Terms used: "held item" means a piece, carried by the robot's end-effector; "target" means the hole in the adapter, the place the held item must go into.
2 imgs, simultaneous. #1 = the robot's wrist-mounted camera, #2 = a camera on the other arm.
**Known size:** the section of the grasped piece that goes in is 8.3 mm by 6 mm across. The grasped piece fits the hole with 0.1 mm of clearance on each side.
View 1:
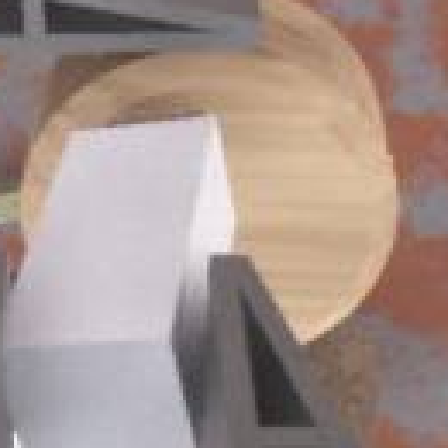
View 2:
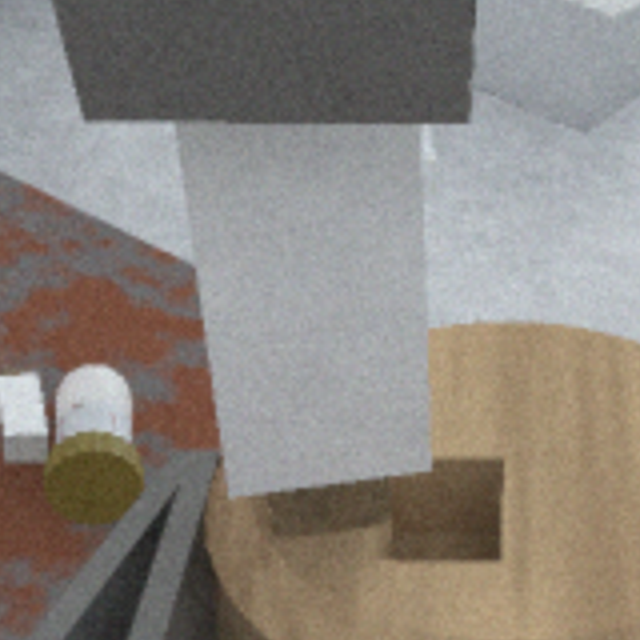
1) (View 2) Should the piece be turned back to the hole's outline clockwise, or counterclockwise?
clockwise

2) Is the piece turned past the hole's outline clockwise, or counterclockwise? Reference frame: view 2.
counterclockwise

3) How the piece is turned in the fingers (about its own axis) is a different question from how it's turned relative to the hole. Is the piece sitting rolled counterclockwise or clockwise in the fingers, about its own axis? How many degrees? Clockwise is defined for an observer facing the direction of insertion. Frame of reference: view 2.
Counterclockwise, 12°

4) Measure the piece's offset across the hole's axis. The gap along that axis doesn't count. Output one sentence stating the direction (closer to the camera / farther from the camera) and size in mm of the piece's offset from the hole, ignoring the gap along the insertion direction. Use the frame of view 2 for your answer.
The piece is 0.7 mm farther from the camera.

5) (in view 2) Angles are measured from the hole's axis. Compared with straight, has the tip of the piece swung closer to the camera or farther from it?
farther

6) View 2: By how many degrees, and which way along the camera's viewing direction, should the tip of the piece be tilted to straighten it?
6° toward the camera
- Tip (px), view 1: (162, 143)
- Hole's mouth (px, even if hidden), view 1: (159, 197)
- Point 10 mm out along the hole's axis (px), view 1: (156, 263)
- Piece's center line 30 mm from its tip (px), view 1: (102, 371)
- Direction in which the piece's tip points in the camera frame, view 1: [0.20, -0.53, 0.82]
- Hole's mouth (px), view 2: (442, 507)
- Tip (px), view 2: (323, 481)
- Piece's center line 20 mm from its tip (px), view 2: (292, 145)
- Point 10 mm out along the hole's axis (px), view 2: (439, 344)
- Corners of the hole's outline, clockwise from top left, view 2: (388, 457), (503, 458), (501, 562), (376, 560)
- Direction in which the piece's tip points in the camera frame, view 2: [0.00, 0.74, 0.67]
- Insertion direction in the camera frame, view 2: [0.00, 0.81, 0.59]
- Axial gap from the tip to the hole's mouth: 0.15 cm
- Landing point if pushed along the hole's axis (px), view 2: (325, 504)
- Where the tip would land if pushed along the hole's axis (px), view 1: (162, 134)
